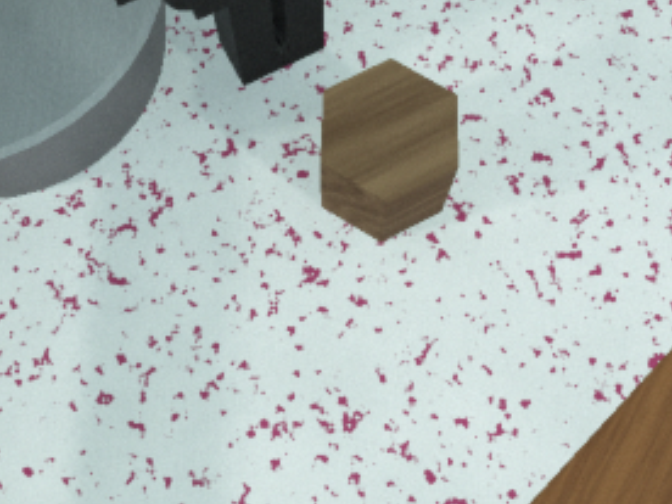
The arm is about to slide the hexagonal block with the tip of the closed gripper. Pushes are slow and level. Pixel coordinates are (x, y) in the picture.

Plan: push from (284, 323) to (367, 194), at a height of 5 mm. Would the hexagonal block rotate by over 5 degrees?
No.
